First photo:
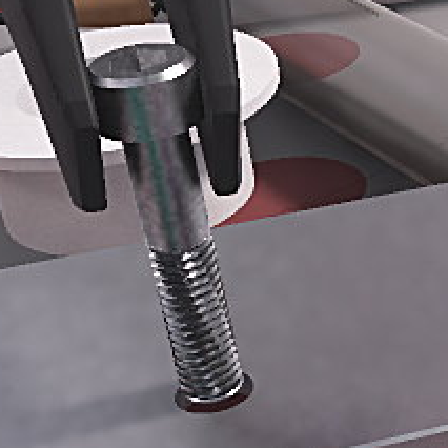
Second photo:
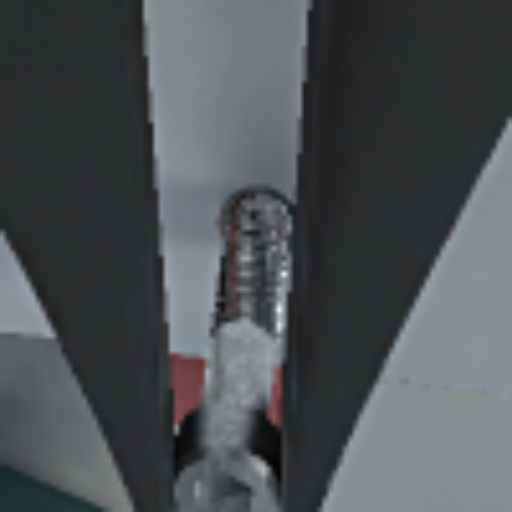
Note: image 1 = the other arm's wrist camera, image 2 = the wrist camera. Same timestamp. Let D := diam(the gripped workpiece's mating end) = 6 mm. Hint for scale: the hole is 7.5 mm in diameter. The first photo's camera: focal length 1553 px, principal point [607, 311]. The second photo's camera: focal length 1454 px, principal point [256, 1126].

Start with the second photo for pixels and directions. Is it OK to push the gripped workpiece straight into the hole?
Yes. It's lined up and straight, so slide it straight in.
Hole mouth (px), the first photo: [214, 391]
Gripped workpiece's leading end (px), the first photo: [213, 387]
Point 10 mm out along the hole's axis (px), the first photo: [194, 301]
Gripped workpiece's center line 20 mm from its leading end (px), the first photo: [170, 201]
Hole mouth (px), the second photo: [259, 226]
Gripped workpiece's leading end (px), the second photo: [259, 222]
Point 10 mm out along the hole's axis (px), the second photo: [249, 302]
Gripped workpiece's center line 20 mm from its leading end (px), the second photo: [238, 380]
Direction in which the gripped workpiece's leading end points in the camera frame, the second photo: [0.09, -0.92, 0.39]
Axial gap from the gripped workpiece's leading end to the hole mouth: 0.2 mm
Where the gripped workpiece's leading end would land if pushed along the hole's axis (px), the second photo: [259, 221]
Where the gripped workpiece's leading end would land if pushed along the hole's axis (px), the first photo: [213, 389]
